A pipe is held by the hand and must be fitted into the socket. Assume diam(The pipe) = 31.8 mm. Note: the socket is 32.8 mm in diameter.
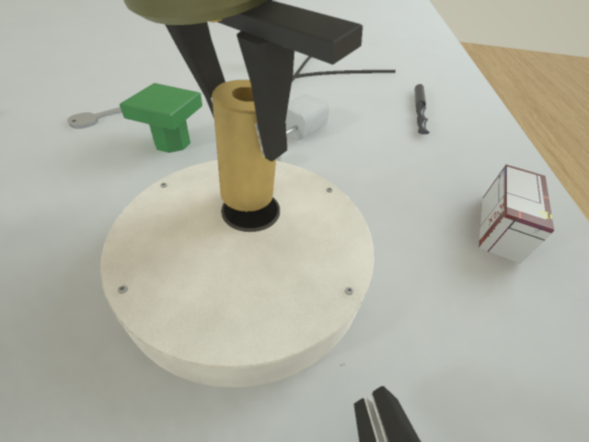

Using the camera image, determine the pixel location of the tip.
[247, 192]

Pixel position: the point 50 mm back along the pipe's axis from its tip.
[247, 115]

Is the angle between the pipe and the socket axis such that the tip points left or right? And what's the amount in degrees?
left, 2.2°

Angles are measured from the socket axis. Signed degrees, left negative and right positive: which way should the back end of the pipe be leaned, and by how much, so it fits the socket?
-2.2°

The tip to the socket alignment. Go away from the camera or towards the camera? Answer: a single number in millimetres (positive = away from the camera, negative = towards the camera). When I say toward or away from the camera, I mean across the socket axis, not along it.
-7.0

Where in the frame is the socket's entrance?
[251, 208]

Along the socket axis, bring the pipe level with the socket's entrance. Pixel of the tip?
[247, 201]

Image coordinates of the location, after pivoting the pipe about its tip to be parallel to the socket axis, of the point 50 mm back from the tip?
[243, 113]

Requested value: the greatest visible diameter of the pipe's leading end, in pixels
53 px

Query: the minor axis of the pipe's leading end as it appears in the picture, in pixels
36 px

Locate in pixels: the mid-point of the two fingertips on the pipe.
[250, 137]

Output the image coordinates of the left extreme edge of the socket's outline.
[223, 209]

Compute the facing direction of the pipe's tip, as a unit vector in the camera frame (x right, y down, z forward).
[-0.11, 0.66, 0.74]

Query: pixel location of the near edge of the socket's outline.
[251, 228]

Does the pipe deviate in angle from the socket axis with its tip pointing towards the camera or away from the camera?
away

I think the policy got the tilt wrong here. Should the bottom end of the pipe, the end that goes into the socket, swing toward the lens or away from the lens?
toward
